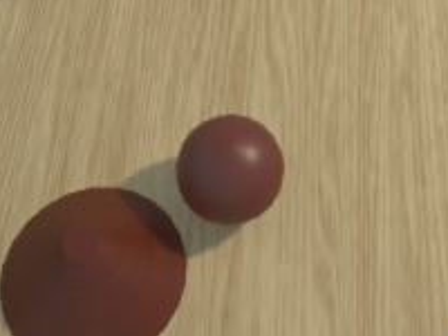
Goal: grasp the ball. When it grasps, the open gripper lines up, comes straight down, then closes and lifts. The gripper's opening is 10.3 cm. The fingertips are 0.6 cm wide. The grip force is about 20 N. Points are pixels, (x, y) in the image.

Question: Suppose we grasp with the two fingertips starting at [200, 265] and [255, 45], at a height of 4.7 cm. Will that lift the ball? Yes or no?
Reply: No
